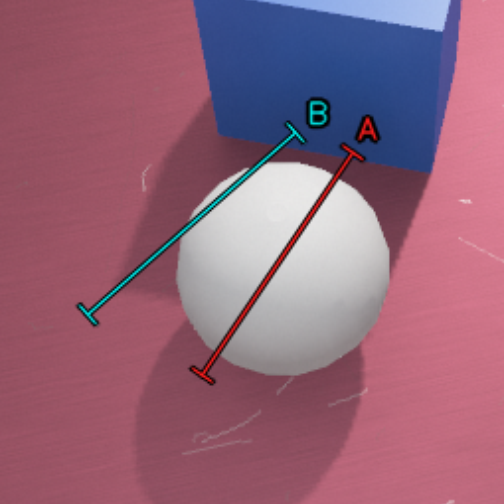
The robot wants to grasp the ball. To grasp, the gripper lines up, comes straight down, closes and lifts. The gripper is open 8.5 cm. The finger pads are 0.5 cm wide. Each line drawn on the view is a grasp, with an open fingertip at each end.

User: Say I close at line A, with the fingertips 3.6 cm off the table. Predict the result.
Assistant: It's held firmly, and lifts cleanly.
